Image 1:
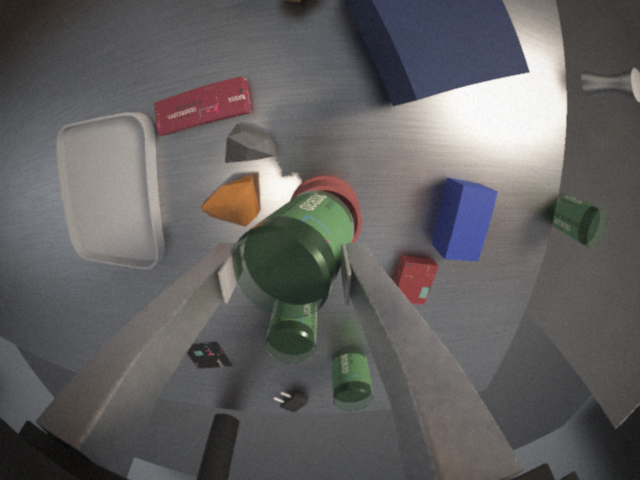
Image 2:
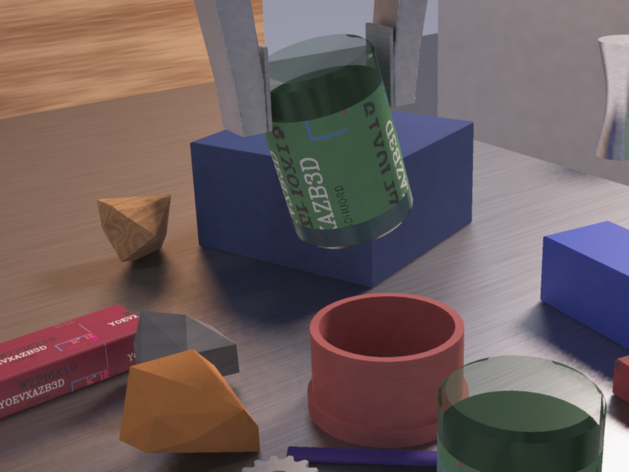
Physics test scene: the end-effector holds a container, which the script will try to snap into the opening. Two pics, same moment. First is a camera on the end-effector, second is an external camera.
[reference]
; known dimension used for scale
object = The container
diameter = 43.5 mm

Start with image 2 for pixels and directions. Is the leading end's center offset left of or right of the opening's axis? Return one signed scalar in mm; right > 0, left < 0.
-11
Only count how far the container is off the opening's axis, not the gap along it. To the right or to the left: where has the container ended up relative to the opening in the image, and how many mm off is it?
To the left, 11 mm
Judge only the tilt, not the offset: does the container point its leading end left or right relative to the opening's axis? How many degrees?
13° right
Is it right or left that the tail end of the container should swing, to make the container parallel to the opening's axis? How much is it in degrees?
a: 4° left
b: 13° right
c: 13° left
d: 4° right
b
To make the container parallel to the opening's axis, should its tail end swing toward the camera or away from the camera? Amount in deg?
9° away
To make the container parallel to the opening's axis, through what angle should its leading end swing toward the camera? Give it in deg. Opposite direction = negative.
9
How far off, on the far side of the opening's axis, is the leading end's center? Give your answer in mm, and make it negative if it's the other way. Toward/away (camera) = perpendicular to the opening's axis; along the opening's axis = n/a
8
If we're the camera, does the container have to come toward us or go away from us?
toward us
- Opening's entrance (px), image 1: x=324, y=222
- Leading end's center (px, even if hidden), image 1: x=318, y=225
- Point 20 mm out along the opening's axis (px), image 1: x=325, y=232
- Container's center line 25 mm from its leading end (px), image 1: x=305, y=241
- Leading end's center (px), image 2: x=355, y=218
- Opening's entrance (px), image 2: x=386, y=324
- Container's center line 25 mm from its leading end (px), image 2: x=337, y=157
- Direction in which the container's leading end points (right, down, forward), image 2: [0.26, 0.84, 0.48]
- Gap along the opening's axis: 39 mm
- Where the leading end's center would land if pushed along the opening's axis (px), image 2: x=357, y=315
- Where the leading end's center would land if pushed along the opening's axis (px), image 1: x=318, y=206
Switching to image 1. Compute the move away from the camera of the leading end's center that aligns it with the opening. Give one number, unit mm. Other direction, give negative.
13
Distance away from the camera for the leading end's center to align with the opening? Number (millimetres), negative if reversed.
13
